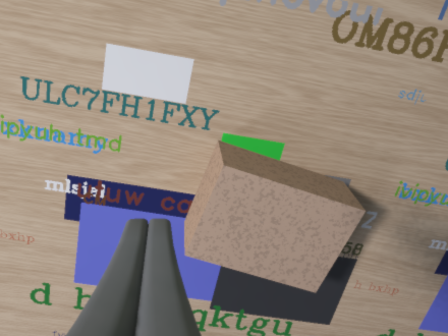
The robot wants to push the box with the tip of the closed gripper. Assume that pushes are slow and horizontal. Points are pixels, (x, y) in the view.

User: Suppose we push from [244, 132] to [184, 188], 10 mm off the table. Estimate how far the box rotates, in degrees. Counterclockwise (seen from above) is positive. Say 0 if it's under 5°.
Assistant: 34
